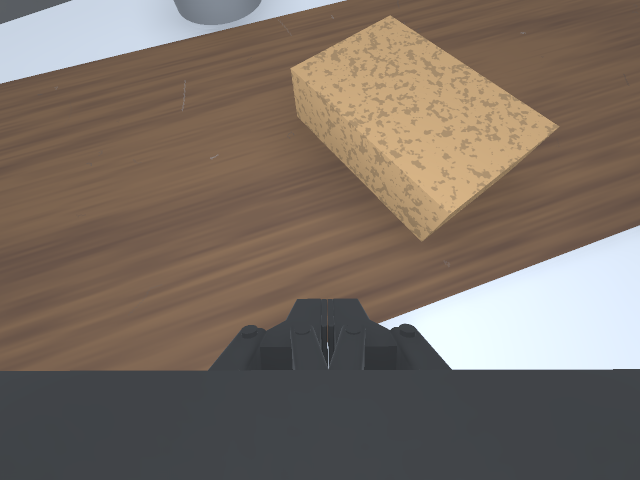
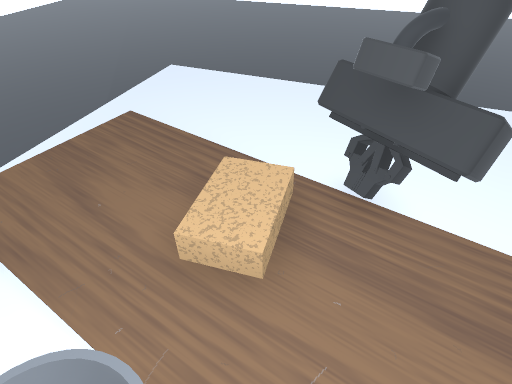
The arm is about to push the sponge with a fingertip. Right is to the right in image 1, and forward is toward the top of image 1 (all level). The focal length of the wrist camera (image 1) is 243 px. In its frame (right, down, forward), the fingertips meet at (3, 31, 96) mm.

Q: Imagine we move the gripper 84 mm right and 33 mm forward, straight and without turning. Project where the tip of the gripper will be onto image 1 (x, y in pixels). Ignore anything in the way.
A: (519, 238)

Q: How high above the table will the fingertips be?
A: 13 mm

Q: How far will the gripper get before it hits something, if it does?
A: All the way
